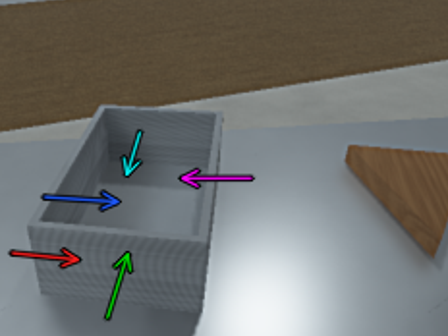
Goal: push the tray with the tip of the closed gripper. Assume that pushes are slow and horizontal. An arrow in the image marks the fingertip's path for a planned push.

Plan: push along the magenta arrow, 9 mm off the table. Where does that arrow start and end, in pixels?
From [251, 178] to [182, 178]

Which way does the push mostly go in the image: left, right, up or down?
left

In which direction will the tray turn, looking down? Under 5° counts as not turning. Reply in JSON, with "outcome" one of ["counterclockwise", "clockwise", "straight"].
{"outcome": "counterclockwise"}
